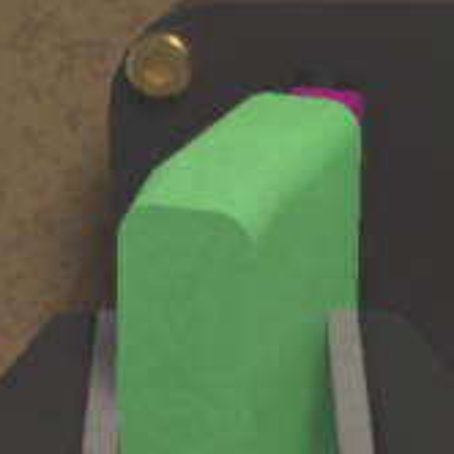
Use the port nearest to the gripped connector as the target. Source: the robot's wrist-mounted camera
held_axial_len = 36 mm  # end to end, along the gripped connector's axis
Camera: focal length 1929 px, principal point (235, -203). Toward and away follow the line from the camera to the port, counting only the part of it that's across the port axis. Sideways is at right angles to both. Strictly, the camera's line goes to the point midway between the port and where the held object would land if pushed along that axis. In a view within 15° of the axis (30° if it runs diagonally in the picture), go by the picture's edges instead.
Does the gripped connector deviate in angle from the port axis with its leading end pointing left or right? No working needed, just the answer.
right
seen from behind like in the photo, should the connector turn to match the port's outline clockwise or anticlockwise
anticlockwise
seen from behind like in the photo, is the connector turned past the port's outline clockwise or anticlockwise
clockwise
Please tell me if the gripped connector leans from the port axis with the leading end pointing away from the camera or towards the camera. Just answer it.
towards
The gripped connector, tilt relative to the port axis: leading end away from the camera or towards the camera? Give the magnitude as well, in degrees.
towards, 3 deg
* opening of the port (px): (335, 240)
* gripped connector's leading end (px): (324, 261)
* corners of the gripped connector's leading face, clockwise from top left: (294, 85), (362, 91), (354, 436), (288, 425)
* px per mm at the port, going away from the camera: 10.6
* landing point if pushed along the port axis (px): (335, 239)
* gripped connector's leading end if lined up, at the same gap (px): (324, 261)
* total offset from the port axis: 0.0 mm
